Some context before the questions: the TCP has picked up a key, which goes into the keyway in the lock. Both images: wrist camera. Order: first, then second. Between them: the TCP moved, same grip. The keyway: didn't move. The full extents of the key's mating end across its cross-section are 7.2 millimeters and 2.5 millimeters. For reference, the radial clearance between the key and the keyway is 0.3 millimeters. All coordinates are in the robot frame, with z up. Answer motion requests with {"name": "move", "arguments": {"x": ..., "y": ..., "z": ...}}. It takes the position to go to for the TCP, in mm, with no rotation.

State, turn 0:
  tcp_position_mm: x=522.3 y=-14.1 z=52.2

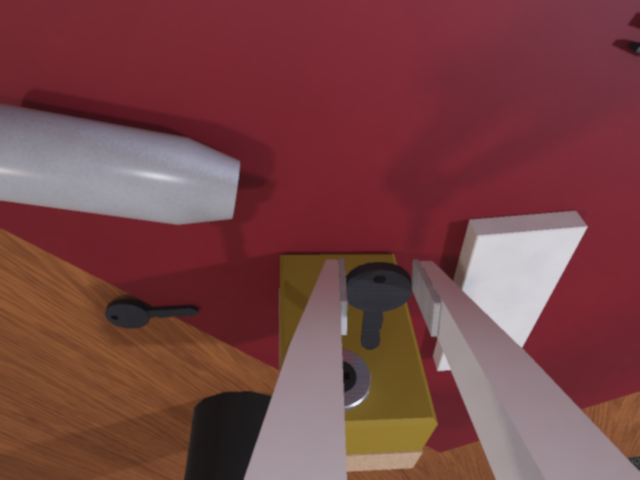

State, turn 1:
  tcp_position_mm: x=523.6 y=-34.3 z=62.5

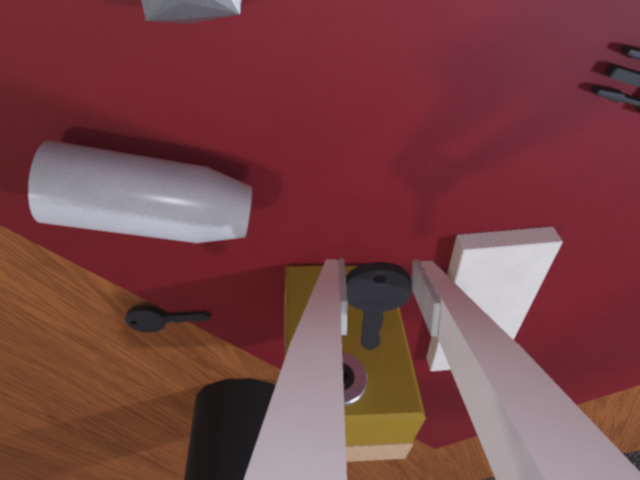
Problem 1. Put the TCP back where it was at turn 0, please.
{"name": "move", "arguments": {"x": 522.3, "y": -14.1, "z": 52.2}}
